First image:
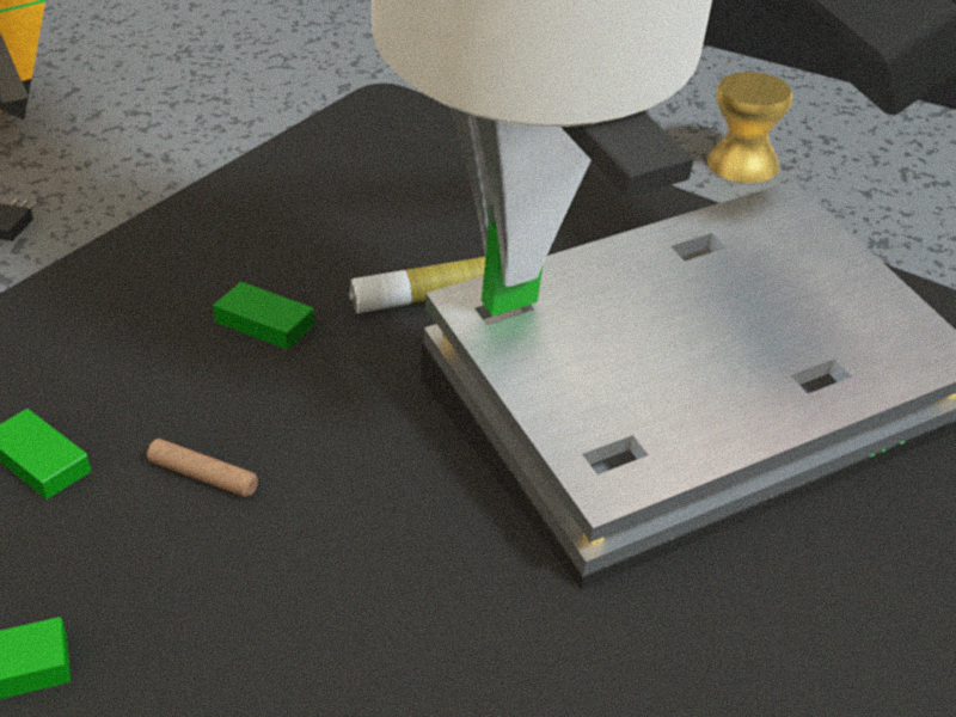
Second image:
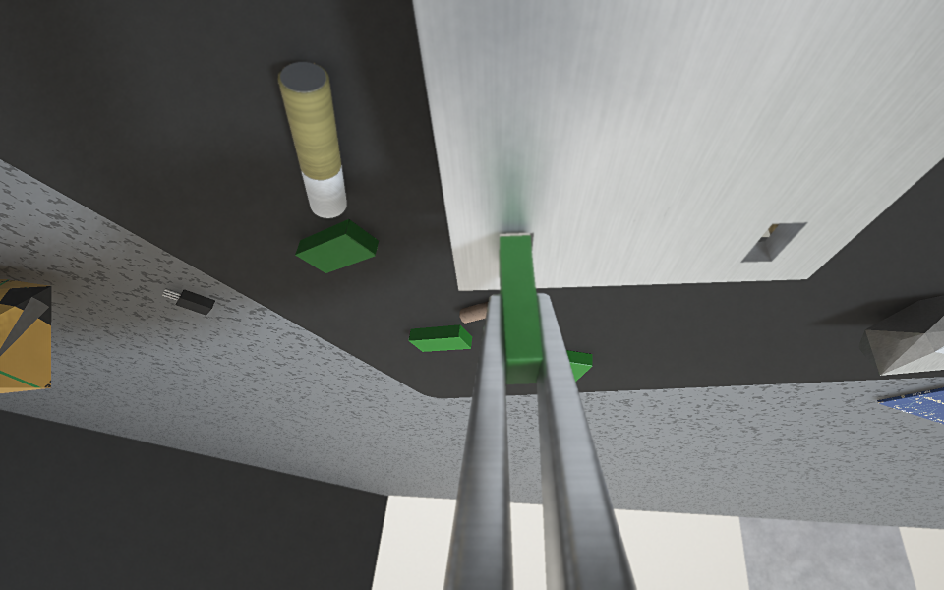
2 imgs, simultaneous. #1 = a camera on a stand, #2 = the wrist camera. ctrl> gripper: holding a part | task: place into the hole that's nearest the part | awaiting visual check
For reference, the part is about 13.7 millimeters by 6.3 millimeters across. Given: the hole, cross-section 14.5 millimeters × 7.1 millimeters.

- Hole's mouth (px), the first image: (504,308)
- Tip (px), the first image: (509,302)
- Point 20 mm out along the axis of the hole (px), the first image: (510,251)
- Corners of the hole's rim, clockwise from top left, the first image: (473,308), (521,292), (534,309), (486,325)
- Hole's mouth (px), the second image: (515,252)
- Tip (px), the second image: (513,253)
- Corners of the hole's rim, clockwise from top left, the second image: (499,234), (534,232), (530,269), (499,270)
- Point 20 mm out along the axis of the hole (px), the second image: (521,335)
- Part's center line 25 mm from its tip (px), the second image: (521,362)
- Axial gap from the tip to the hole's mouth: 1.2 mm
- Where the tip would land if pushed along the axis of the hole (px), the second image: (513,248)
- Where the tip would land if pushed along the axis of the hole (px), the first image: (508,305)
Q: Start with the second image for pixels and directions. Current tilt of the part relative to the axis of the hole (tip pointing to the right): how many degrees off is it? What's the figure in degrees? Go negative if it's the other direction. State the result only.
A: -1
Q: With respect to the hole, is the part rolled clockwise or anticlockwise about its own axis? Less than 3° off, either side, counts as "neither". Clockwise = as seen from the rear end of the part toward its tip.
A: neither
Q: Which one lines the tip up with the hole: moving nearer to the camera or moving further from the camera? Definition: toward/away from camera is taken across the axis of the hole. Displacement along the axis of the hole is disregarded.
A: Further
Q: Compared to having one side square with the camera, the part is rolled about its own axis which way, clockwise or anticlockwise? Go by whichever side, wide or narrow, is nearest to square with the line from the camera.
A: Clockwise
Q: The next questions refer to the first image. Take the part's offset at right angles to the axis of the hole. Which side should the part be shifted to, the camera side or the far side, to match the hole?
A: The camera side, 1.4 mm.
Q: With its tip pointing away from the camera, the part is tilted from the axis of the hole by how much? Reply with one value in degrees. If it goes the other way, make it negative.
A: 1
